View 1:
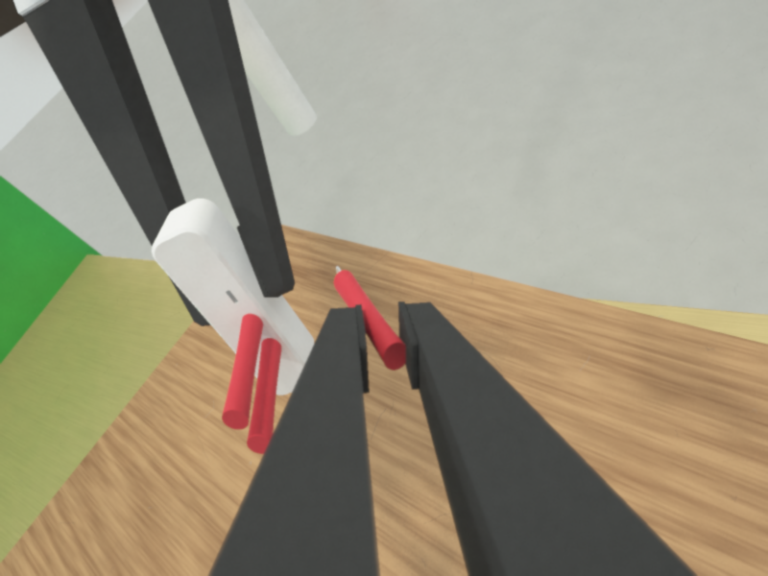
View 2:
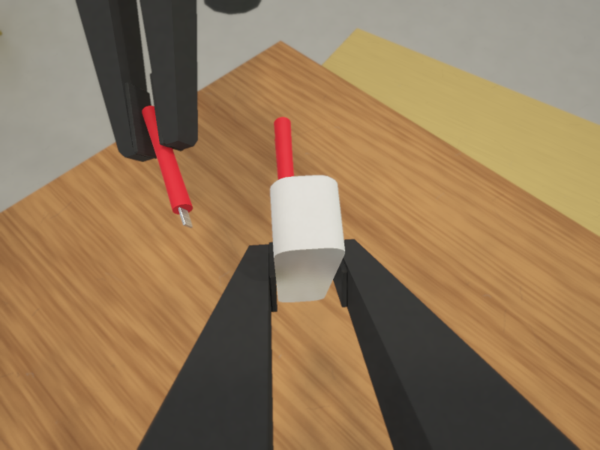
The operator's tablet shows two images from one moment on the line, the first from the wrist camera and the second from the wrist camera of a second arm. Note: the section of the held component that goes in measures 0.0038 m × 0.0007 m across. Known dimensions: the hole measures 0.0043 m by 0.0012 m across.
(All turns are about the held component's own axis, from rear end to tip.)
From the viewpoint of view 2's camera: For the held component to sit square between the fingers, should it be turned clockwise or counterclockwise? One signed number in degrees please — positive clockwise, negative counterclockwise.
-5
